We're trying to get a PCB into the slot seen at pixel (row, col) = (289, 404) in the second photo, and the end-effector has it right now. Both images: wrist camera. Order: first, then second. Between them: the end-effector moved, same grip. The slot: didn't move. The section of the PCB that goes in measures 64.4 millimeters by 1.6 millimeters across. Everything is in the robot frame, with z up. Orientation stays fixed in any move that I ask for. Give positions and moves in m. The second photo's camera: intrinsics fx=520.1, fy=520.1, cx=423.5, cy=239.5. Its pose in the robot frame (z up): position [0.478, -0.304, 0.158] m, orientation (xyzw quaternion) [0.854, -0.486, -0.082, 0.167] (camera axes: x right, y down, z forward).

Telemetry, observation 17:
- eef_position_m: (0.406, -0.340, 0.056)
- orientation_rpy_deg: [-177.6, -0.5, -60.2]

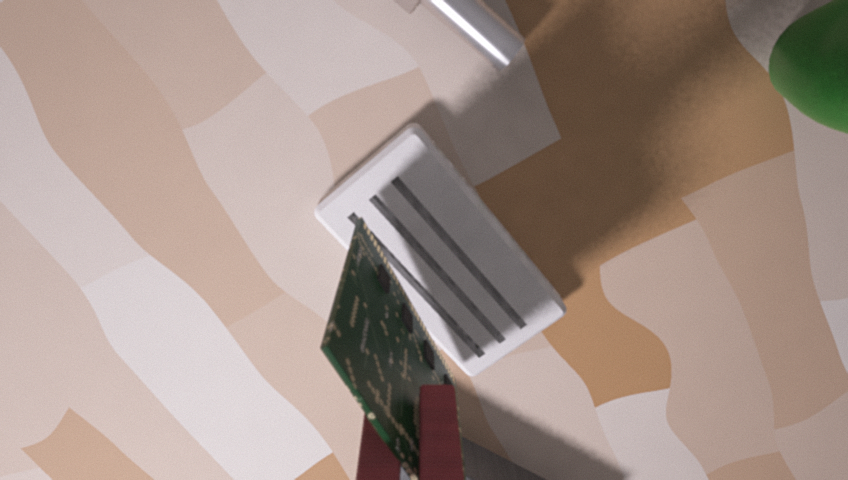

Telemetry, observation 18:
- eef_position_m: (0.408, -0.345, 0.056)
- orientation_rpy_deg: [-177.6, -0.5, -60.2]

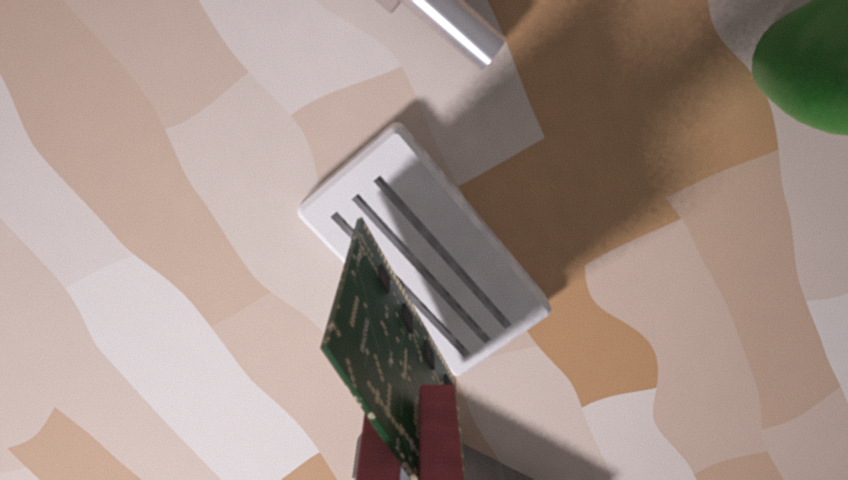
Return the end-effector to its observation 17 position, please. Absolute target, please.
(0.406, -0.340, 0.056)

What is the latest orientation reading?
[-177.6, -0.5, -60.2]

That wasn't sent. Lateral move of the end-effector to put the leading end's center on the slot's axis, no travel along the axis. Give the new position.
(0.409, -0.342, 0.056)
